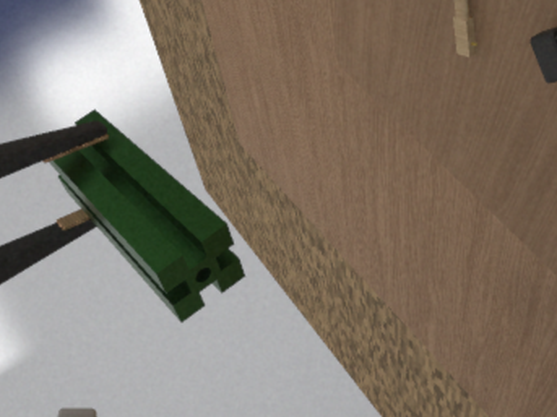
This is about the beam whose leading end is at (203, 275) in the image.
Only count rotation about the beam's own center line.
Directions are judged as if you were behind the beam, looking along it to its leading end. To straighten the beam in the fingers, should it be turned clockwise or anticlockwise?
anticlockwise
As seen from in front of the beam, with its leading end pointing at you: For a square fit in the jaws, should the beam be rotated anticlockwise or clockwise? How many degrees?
clockwise, 13 degrees
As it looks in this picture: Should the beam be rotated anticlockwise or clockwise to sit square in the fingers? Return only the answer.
clockwise
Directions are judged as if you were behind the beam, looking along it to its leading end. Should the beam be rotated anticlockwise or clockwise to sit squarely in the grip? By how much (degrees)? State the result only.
anticlockwise, 13 degrees
